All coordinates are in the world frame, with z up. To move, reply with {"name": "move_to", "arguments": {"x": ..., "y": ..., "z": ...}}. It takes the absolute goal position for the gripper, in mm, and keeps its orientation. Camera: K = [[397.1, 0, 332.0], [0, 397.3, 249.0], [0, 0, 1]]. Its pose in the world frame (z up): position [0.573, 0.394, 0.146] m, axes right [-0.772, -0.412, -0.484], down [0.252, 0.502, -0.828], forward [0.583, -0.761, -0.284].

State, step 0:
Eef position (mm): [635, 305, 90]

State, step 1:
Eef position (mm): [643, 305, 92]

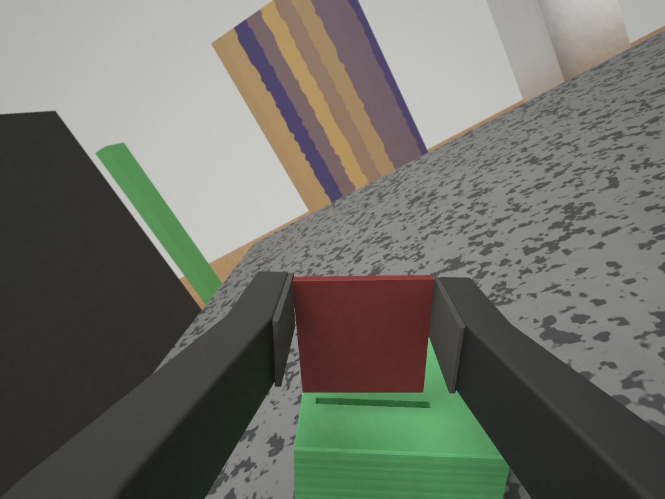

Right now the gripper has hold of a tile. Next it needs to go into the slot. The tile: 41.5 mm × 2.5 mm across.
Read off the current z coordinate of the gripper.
92
